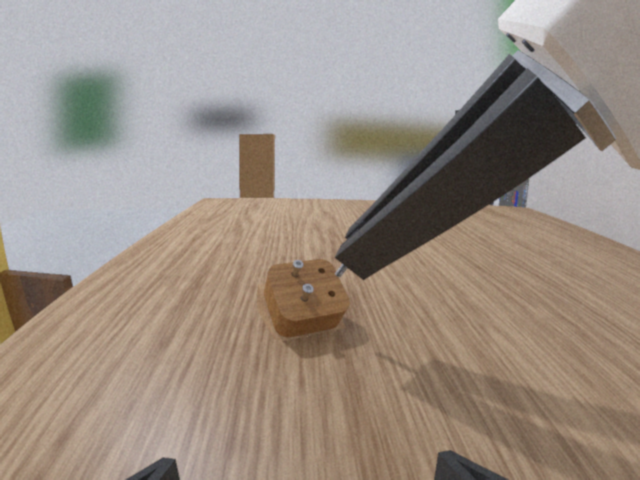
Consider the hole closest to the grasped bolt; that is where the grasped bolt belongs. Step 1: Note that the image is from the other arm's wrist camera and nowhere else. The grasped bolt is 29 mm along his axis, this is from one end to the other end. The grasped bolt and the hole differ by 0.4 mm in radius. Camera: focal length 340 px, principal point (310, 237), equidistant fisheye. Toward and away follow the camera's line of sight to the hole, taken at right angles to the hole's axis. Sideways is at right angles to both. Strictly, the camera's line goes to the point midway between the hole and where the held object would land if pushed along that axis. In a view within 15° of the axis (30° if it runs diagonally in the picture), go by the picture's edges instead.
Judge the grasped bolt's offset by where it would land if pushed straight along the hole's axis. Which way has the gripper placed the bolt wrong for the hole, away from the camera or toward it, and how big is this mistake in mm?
Away from the camera, 1.5 mm.

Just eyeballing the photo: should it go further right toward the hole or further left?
It should go further right.

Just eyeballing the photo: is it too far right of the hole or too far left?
It's too far left.

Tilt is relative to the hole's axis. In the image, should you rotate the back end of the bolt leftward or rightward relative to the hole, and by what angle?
Leftward, 8°

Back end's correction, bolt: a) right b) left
b
